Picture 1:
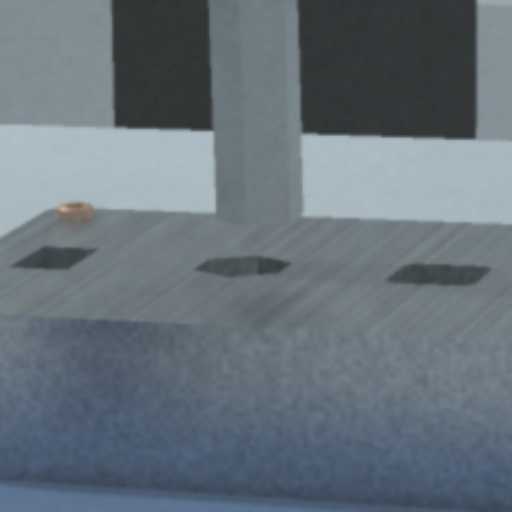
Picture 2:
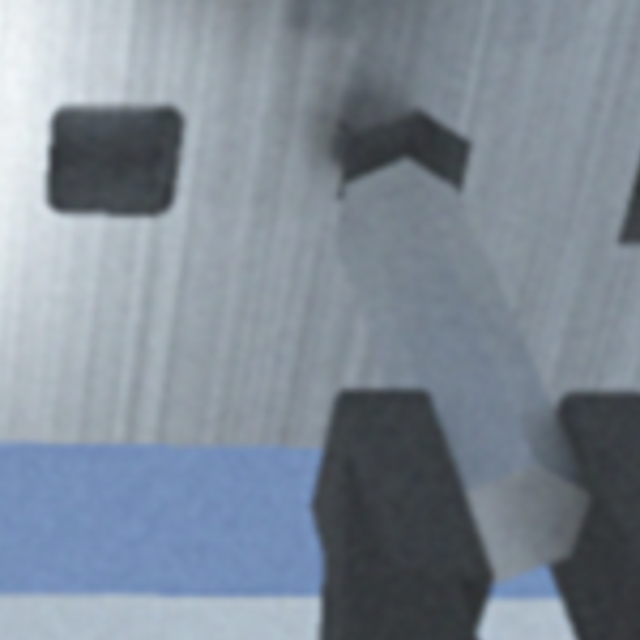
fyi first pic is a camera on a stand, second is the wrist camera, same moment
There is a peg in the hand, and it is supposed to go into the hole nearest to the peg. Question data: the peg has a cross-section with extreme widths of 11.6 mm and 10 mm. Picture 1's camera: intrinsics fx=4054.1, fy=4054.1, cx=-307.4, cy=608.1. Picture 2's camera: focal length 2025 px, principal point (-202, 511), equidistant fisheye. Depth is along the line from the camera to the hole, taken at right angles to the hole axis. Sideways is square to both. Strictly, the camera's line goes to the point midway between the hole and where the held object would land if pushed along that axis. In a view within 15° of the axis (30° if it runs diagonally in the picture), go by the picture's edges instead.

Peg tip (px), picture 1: (260, 216)
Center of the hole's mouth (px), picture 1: (242, 266)
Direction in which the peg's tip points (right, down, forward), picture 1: [0.07, 0.96, 0.28]
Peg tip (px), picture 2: (395, 215)
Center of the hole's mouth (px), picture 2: (404, 171)
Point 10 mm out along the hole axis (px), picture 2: (430, 235)
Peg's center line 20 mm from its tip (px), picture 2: (453, 359)
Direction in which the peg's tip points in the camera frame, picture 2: [0.00, -0.67, 0.74]
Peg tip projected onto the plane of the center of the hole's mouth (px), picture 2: (379, 173)
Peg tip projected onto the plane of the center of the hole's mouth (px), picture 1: (260, 266)
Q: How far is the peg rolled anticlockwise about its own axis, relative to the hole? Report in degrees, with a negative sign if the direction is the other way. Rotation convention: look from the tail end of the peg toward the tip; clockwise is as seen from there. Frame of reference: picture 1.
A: 0
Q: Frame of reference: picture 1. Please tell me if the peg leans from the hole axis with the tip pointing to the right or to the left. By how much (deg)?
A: 1° right
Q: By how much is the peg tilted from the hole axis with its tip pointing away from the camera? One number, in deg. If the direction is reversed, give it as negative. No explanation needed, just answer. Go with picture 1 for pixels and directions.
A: 0
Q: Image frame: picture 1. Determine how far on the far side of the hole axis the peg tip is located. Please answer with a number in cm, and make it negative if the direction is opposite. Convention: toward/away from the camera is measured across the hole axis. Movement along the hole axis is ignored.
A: 0.0
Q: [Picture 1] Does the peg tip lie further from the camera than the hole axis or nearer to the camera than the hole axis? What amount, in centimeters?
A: 0.0 cm
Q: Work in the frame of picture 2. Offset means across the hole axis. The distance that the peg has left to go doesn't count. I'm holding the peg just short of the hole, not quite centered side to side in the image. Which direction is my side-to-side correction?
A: Rightward.
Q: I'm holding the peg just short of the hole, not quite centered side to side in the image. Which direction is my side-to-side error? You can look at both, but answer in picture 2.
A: Leftward.
